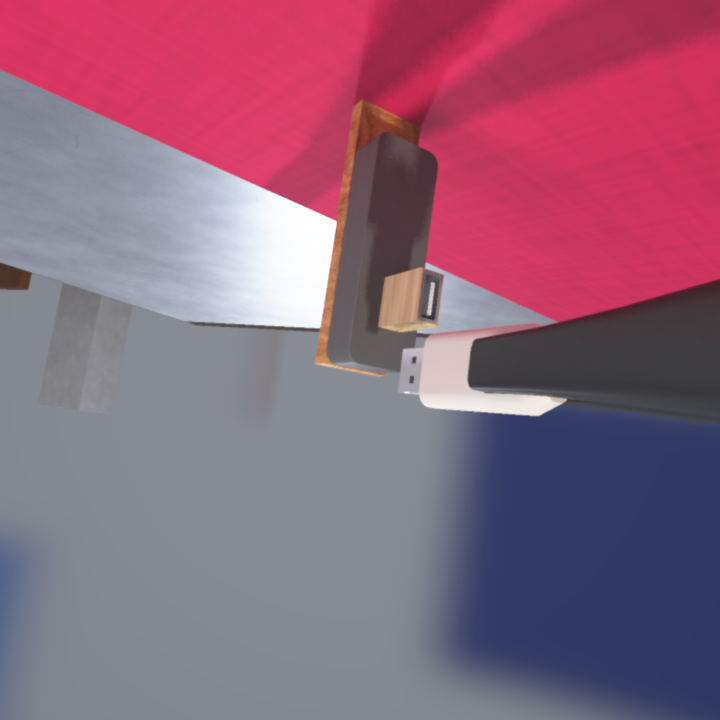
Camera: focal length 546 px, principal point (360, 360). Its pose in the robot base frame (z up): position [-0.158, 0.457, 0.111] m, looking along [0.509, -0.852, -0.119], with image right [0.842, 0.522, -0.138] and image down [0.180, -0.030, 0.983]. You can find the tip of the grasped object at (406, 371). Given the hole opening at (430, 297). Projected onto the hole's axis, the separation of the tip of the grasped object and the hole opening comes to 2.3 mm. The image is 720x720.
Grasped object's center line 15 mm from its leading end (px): (442, 370)
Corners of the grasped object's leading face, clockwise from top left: (402, 348), (415, 351), (410, 394), (397, 391)
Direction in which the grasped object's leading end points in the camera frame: [-0.54, 0.03, 0.84]
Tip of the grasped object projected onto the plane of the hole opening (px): (401, 371)
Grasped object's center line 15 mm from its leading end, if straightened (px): (442, 370)
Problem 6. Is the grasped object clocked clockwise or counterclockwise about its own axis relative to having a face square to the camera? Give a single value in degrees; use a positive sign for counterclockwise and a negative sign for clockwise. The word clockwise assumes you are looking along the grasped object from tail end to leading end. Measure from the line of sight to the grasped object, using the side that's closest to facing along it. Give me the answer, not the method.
-10
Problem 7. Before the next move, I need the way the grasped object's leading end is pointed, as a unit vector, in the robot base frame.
[-0.02, -1.00, 0.00]
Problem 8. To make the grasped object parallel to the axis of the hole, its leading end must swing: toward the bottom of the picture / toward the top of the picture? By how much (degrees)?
0°
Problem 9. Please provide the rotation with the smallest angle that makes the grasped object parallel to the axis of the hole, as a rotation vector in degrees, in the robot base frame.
[0, 0, 1]
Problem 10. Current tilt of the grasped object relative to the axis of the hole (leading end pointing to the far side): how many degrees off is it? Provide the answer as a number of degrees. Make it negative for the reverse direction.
-1
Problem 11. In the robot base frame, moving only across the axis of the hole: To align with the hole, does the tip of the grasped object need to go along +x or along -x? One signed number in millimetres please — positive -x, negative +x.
-6.7
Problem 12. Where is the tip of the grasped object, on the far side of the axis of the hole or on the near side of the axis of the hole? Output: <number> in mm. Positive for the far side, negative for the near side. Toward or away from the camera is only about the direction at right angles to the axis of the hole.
-13.2
